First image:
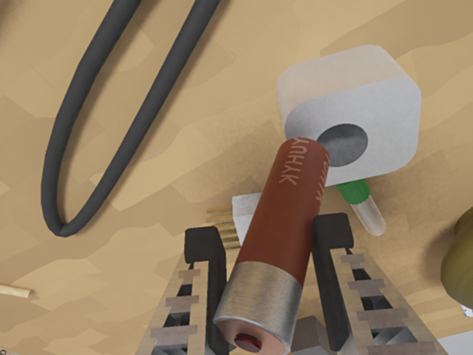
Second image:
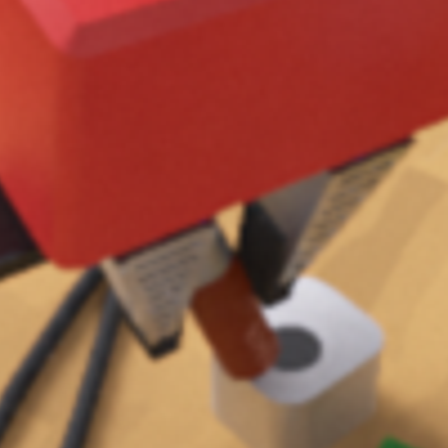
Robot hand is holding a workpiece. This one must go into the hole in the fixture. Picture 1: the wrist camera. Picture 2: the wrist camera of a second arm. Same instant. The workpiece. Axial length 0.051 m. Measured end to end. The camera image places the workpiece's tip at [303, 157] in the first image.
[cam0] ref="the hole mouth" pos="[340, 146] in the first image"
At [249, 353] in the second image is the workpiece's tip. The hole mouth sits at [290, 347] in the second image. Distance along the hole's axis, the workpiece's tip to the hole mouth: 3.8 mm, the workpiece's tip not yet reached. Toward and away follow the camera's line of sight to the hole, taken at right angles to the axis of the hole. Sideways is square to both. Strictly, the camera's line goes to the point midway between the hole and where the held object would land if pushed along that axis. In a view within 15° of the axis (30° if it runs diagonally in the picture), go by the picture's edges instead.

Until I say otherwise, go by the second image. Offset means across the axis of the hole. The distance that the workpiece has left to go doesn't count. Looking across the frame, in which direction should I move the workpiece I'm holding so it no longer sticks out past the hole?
To the right.

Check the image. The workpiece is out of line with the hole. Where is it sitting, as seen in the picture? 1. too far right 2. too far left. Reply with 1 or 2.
2

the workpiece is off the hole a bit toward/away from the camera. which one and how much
toward, 6 mm

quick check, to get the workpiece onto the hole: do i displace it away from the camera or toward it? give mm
away from the camera, 6 mm

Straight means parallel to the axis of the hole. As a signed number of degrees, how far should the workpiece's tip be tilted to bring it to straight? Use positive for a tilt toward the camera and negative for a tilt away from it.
+13°

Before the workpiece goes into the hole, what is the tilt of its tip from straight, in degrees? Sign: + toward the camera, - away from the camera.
-13°

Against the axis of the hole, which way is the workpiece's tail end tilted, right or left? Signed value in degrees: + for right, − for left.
-16

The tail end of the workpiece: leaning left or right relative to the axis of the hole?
left

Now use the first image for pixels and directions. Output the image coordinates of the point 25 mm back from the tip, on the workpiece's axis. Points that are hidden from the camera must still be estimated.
[282, 228]

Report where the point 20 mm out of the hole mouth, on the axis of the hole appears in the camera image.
[361, 196]

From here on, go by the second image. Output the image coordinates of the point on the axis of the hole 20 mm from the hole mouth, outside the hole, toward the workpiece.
[293, 284]

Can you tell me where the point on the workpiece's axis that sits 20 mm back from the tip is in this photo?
[224, 306]

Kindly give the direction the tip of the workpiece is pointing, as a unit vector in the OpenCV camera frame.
[0.24, 0.68, 0.69]

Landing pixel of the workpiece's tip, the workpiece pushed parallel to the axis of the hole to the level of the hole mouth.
[249, 365]

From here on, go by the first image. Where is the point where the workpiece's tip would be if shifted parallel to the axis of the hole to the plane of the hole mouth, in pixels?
[301, 149]

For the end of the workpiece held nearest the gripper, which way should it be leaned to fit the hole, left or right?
right

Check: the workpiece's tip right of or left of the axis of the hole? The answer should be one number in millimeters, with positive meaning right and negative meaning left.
-10

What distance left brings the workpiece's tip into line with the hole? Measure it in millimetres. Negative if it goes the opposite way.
-10
